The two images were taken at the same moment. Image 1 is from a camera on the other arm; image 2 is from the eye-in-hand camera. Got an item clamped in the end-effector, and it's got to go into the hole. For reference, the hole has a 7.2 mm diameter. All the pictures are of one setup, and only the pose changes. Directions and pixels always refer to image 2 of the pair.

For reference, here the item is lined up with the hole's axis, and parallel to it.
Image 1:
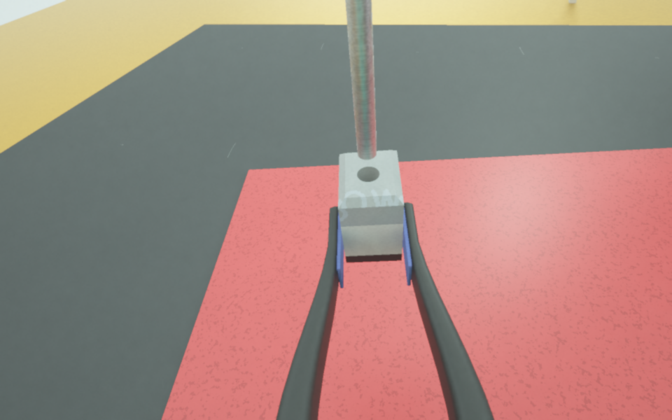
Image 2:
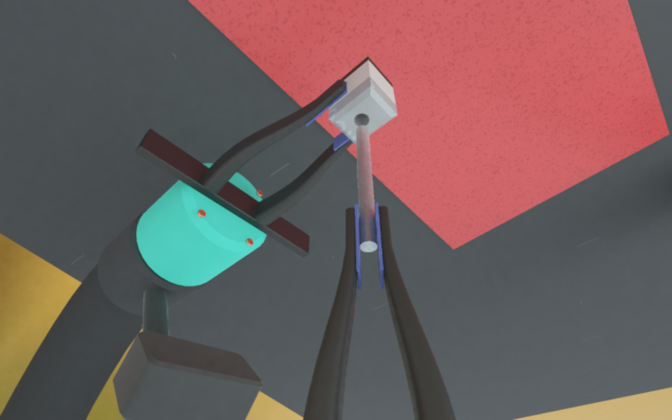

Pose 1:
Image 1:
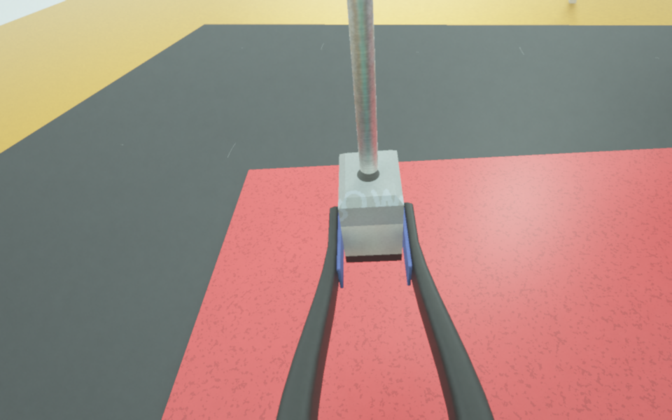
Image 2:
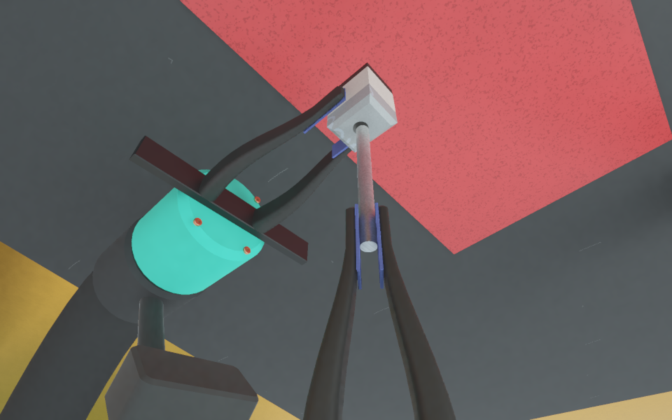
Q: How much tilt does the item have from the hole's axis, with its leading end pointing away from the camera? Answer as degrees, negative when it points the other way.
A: 0
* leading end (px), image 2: [362, 130]
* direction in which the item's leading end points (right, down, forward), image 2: [0.02, -0.72, 0.69]

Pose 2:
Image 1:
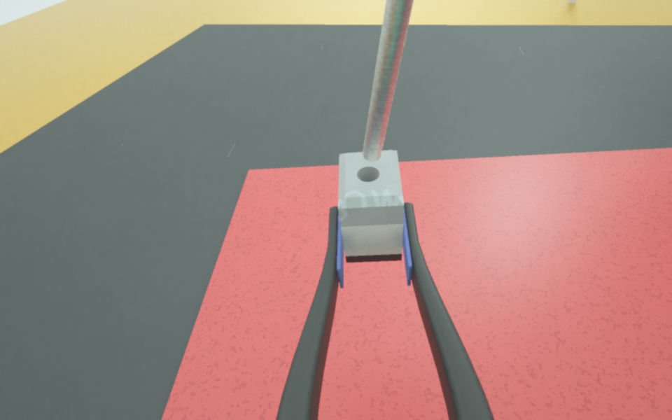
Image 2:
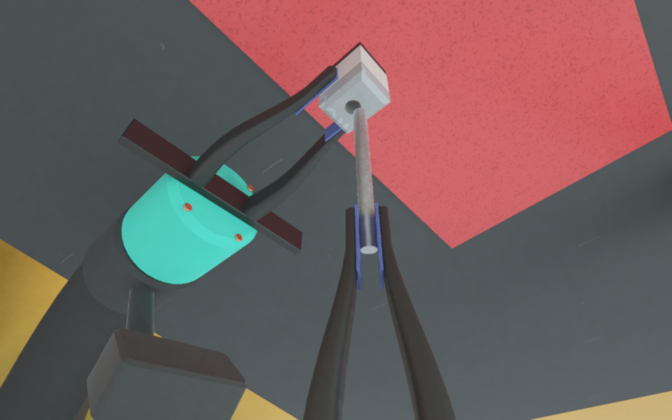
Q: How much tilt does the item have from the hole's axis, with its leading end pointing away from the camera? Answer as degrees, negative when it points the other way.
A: -11
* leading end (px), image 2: [359, 112]
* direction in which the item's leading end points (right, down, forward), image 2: [-0.01, -0.84, 0.55]
